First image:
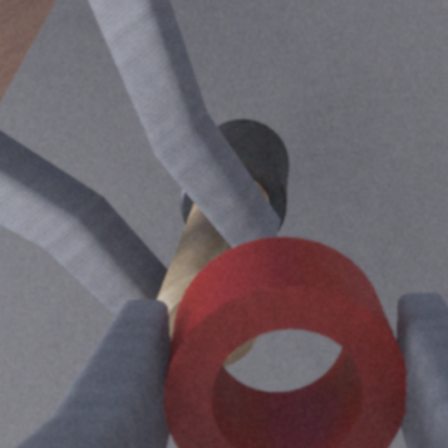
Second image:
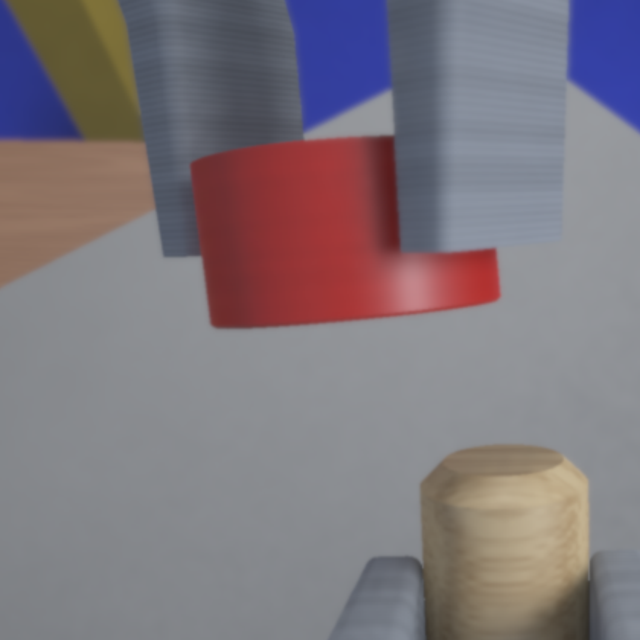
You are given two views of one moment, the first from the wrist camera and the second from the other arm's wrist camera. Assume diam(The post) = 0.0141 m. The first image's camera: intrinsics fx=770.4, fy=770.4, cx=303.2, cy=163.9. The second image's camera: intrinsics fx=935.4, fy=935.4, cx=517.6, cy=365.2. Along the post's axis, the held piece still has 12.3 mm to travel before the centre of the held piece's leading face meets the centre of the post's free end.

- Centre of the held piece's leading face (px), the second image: (359, 313)
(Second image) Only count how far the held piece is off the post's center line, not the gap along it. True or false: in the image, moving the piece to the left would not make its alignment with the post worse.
False
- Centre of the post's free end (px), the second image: (503, 459)
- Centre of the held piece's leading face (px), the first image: (279, 334)
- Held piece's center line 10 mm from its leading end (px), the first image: (286, 383)
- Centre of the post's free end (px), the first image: (204, 329)
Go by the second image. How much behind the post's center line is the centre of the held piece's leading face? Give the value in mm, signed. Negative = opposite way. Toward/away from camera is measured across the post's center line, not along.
2.4
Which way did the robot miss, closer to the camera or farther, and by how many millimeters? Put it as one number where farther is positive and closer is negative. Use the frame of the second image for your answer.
+2.4 mm
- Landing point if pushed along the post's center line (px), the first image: (281, 286)
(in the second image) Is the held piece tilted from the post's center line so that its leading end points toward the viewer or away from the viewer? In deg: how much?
Toward, 3°
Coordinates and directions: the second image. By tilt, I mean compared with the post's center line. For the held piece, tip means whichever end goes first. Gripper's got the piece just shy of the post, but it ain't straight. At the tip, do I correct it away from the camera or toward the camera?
Away
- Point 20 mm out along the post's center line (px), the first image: (182, 422)
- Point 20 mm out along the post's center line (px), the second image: (497, 216)
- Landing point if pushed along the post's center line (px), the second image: (366, 458)
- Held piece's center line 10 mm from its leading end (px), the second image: (346, 190)
